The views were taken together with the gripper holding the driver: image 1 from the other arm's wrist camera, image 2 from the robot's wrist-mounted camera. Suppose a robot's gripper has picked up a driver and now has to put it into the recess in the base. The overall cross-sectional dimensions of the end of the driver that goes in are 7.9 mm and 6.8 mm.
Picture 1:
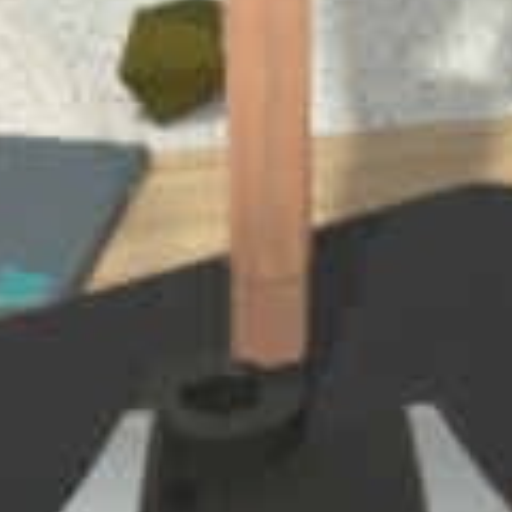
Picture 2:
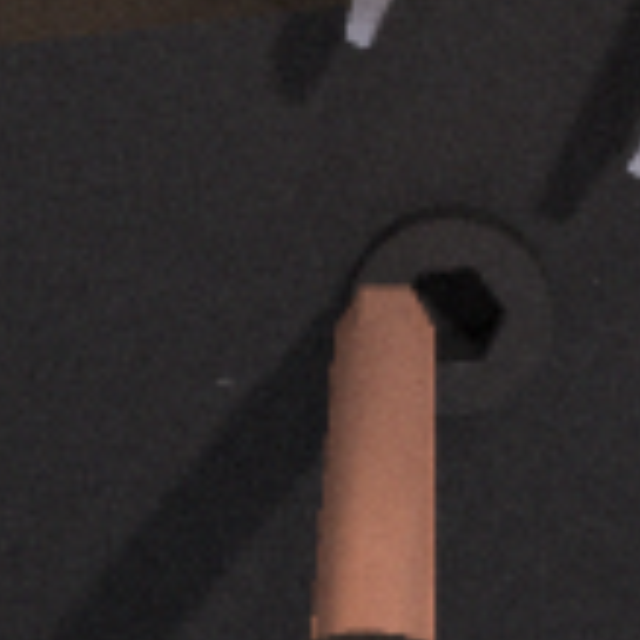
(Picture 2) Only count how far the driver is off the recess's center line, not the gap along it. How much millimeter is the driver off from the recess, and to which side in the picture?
5 mm to the left
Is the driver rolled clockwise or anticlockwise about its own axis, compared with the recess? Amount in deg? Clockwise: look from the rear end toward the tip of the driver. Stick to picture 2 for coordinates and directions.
7.2 degrees clockwise
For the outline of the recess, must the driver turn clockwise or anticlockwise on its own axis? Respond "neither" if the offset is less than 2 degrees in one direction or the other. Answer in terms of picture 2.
anticlockwise
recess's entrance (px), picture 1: (221, 391)
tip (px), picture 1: (270, 351)
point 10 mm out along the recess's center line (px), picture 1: (219, 302)
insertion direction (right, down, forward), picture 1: [0.00, 0.89, 0.46]
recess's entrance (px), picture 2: (449, 319)
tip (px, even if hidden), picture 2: (385, 327)
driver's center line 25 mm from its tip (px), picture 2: (381, 431)
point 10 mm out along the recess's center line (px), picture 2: (449, 358)
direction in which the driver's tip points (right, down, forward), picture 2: [0.08, -0.37, 0.92]
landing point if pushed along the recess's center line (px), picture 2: (385, 314)
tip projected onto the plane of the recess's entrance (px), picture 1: (270, 380)
